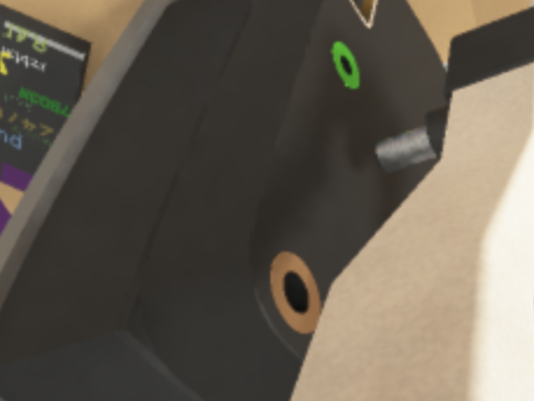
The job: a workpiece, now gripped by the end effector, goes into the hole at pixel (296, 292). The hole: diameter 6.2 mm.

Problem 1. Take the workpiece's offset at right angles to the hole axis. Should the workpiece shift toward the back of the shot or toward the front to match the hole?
Toward the front
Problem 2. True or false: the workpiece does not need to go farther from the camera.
True
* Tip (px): [379, 158]
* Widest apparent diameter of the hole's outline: 45 px
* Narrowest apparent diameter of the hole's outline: 23 px
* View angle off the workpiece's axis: 68.5 deg
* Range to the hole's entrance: 11.3 cm
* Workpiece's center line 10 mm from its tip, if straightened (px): [431, 138]
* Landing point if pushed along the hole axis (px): [352, 169]
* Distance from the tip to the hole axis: 34.3 mm
